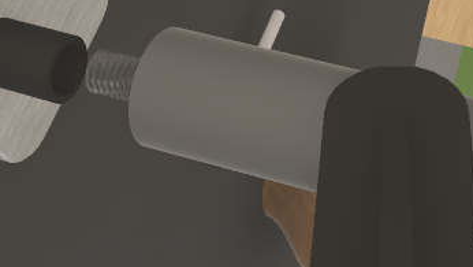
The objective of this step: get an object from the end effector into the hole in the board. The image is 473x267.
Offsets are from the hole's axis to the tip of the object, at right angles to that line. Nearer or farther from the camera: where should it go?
nearer
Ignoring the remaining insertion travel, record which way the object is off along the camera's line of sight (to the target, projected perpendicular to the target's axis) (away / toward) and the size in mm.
Away, 5.2 mm
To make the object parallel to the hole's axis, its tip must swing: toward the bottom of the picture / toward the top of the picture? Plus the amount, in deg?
1° up
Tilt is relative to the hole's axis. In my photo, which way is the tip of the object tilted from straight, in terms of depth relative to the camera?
Away from the camera
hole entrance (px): (67, 69)
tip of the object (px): (97, 70)
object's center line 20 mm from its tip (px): (200, 96)
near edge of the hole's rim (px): (53, 66)
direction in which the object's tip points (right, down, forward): [-0.93, -0.21, 0.29]
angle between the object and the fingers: 71°
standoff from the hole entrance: 2.6 mm
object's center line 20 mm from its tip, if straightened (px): (201, 98)
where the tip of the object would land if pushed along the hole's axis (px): (84, 67)
